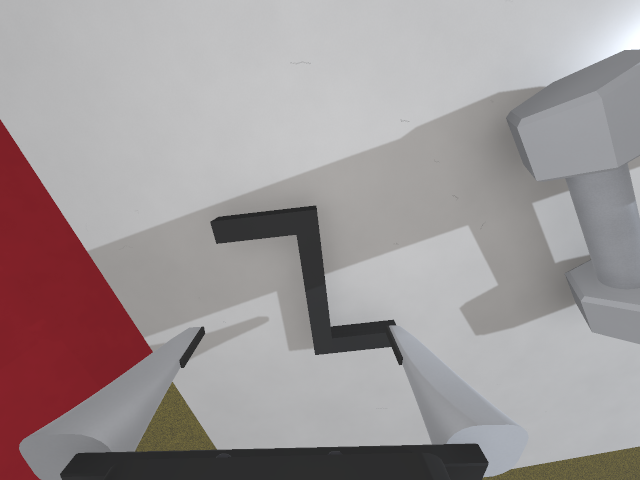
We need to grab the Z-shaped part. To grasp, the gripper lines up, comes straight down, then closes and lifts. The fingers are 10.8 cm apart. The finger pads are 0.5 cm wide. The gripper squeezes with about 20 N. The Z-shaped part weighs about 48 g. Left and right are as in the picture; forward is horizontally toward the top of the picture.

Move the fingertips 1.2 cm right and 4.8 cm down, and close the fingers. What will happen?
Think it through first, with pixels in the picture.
Open fingertips: (247, 286) and (382, 285)
Their height above the table: 0.5 cm
Way in: clear.
The fingers overlap it by 0.9 cm from their tips.
Width at the pads: 1.6 cm
Once gripped, the pads press on it about 5° from head-on.
Weight: about 48 g
Center of mass: (315, 286), 0.2 cm horizontally from the middle of where it's gripped
The pads can hold that.
Answer: It's held firmly, and lifts cleanly.
